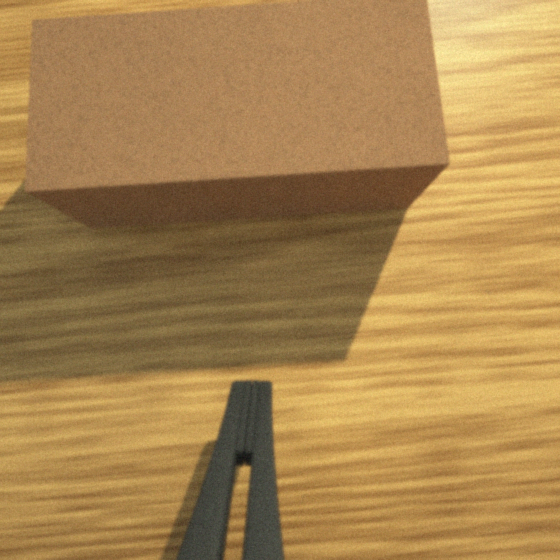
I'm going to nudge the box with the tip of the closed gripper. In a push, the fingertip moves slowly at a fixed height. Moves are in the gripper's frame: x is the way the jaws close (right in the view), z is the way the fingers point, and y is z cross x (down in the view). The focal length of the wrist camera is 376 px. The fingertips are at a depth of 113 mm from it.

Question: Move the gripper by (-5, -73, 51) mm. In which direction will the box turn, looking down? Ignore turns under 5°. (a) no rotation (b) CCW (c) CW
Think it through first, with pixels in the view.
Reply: The push goes from (252, 386) to (241, 114).
In the view, it goes mostly up.
The center of mass is at (240, 123). Projected to the push's height, it's at (242, 132).
The push's line passes through the center of mass.
Pushing up, through the center of mass, slides it with almost no turn.
Answer: a
